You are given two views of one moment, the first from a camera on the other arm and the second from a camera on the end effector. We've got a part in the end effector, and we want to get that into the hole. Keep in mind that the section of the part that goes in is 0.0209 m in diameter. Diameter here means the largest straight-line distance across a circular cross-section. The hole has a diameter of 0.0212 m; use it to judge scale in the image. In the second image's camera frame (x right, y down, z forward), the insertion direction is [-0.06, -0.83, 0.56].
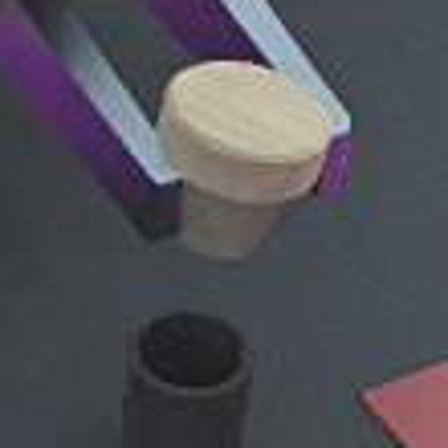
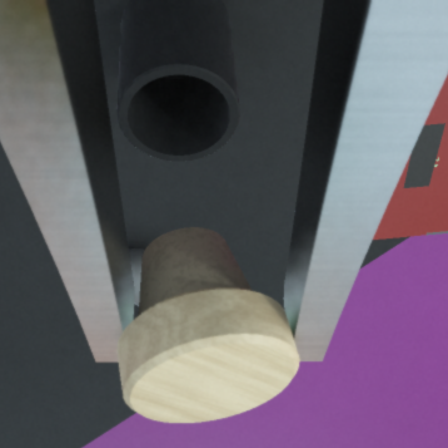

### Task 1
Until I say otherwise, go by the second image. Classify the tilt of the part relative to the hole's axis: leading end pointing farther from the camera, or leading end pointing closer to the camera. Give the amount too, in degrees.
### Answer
1.2° closer
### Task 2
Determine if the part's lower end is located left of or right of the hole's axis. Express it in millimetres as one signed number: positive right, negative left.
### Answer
0.3
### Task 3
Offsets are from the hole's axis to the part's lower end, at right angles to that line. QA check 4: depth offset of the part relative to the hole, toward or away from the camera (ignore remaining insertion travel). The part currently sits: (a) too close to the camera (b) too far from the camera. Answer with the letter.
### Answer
b
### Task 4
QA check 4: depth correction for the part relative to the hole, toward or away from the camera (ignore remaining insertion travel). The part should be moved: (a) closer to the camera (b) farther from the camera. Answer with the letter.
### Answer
a
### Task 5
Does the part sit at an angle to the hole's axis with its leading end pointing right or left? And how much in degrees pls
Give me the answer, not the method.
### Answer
8.4° left
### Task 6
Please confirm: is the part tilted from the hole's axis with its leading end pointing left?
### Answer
yes
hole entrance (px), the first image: [190, 350]
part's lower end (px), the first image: [214, 230]
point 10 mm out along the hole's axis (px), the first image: [194, 312]
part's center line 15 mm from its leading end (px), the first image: [234, 163]
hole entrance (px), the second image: [179, 117]
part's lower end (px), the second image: [185, 255]
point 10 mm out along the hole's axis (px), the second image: [180, 151]
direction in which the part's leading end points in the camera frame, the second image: [-0.20, -0.82, 0.53]
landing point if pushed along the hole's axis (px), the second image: [180, 131]
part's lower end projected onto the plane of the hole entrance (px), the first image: [199, 361]
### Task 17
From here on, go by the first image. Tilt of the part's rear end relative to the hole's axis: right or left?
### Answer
right
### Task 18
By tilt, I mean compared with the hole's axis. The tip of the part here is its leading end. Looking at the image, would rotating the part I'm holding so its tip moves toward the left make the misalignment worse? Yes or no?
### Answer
Yes
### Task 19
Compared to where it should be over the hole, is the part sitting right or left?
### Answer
right
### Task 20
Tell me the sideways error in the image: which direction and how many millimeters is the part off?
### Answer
Right, 2.0 mm
